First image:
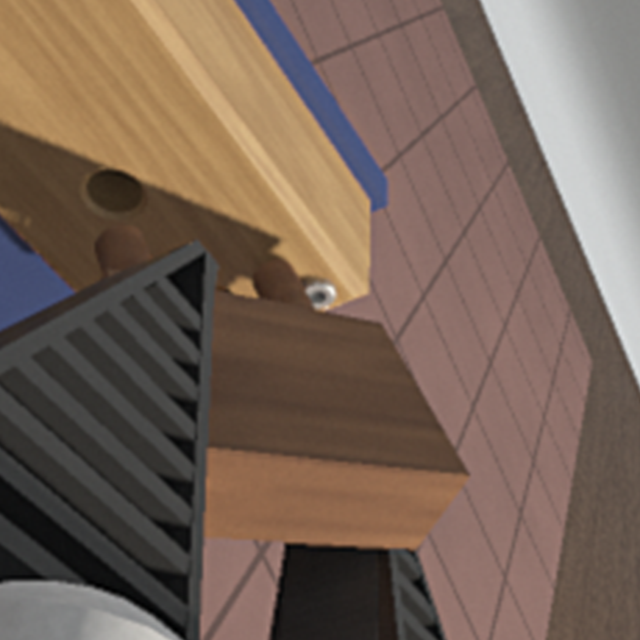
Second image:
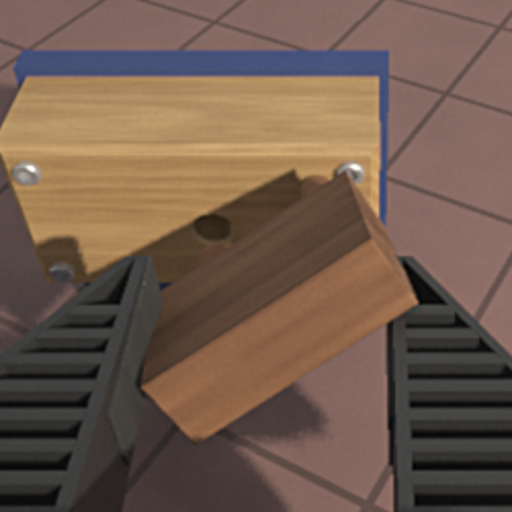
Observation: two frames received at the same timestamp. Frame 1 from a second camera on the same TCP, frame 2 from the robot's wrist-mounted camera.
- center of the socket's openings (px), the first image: (164, 252)
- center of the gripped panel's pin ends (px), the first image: (198, 259)
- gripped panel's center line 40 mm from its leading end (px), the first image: (292, 471)
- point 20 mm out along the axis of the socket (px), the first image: (143, 355)
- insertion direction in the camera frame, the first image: [0.00, -0.69, 0.73]
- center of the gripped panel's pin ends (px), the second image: (265, 223)
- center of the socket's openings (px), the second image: (271, 230)
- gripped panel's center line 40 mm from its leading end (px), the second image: (278, 328)
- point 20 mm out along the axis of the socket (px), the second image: (262, 305)
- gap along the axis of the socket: 4.9 mm
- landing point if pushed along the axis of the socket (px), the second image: (267, 206)
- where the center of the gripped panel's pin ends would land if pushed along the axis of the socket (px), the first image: (202, 235)
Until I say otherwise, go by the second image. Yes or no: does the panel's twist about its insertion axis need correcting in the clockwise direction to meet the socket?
Yes
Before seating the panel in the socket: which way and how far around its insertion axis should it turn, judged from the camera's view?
clockwise 31°
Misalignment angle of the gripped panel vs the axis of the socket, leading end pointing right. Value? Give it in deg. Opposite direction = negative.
-6
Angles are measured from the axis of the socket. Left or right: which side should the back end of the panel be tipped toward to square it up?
Left
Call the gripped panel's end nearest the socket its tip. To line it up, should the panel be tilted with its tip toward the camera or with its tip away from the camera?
Tilt it 22° with its tip toward the camera.
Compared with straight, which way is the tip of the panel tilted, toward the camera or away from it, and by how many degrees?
Away from the camera, 22°
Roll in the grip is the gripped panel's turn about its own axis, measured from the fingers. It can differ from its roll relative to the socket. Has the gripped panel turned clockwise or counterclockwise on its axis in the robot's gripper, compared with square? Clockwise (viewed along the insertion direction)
counterclockwise
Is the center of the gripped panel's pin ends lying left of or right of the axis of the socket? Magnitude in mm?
left, 1.3 mm
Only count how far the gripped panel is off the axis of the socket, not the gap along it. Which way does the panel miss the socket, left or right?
left
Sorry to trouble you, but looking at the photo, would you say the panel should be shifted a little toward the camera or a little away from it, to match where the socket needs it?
away
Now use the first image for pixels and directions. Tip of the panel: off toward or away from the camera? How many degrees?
Away, 7°
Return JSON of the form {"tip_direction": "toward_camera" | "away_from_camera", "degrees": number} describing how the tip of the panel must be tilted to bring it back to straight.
{"tip_direction": "toward_camera", "degrees": 7}
